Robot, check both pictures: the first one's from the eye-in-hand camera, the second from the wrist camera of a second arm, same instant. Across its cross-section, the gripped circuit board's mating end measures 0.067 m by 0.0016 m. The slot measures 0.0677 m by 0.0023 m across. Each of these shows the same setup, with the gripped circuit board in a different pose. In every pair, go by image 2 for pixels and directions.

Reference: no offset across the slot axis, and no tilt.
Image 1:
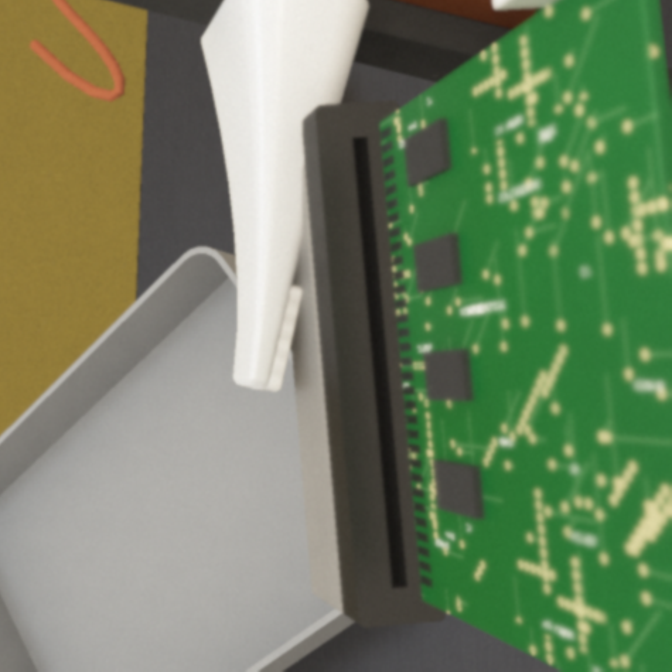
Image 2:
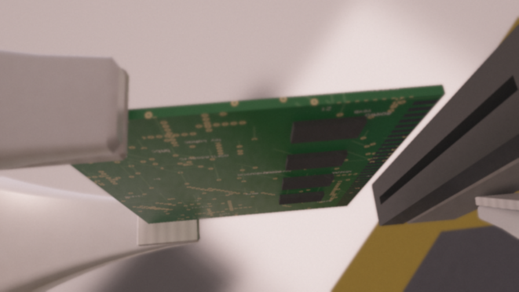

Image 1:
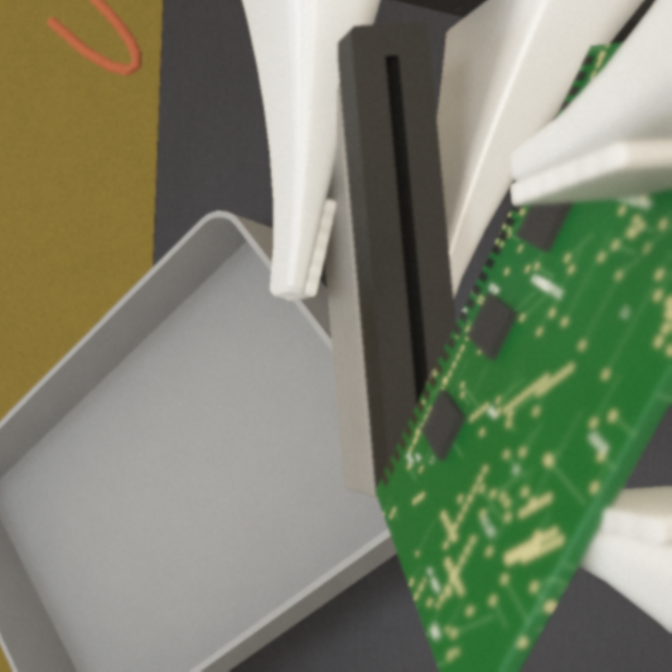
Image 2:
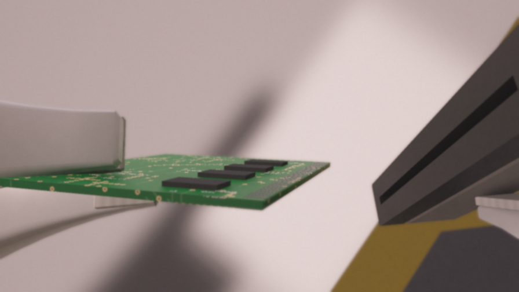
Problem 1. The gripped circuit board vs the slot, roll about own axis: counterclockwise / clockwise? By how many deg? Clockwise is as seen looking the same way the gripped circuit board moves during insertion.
24 degrees clockwise
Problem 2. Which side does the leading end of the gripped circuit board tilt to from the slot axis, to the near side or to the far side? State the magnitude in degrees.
20 degrees to the near side
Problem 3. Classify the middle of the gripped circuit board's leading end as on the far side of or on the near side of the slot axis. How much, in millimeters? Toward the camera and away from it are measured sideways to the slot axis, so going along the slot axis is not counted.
6.6 mm to the far side
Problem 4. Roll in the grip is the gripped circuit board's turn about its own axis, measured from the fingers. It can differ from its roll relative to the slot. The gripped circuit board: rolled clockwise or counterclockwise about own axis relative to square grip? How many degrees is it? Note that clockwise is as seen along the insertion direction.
26 degrees clockwise
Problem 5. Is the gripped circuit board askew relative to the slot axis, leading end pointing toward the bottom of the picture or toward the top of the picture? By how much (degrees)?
8 degrees down
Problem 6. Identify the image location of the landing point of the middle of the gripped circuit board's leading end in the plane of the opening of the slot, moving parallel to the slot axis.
(411, 169)
